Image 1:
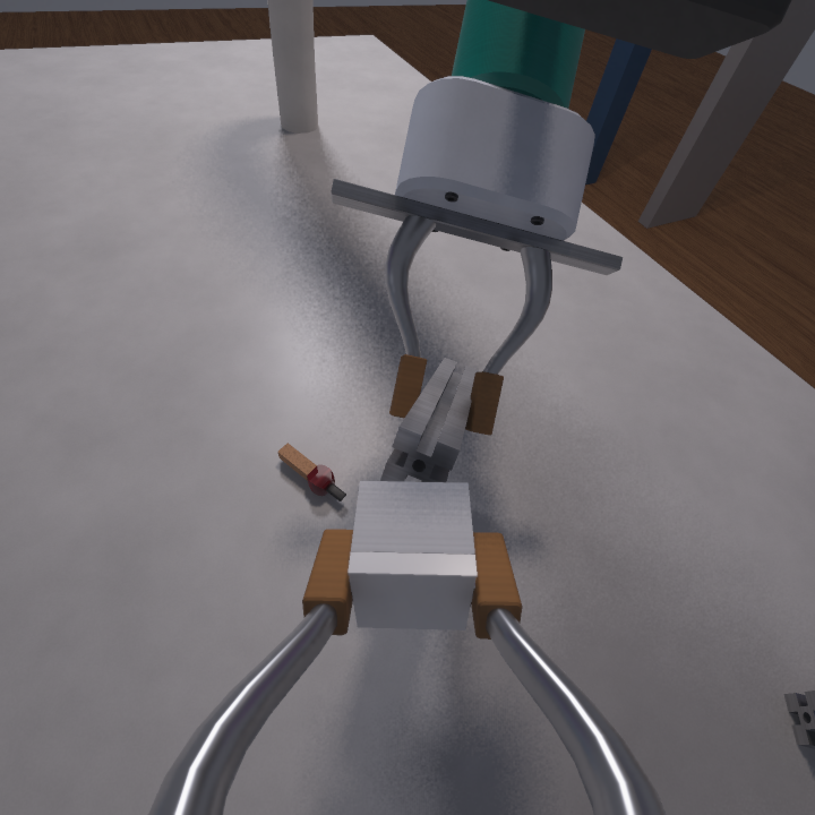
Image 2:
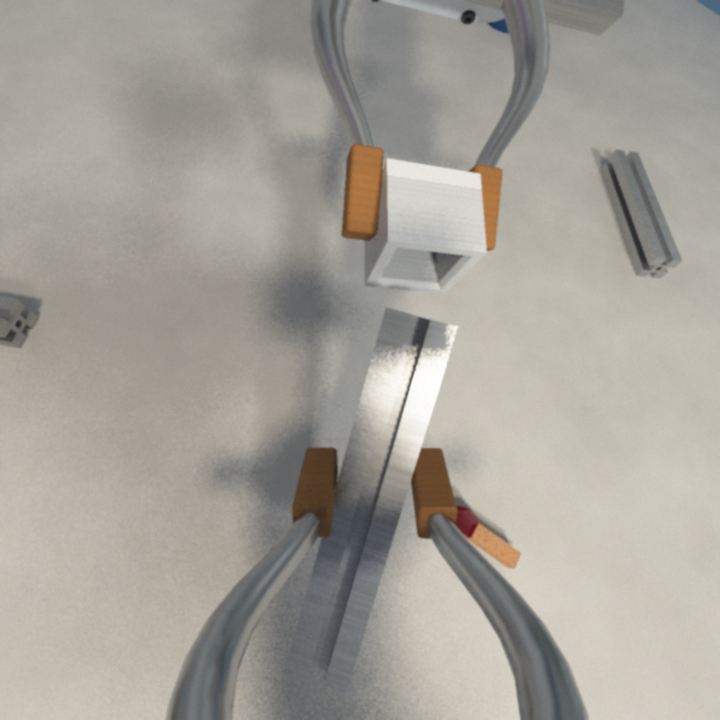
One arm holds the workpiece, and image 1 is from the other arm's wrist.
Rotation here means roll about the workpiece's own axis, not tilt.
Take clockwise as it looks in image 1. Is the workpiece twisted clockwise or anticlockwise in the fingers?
Clockwise
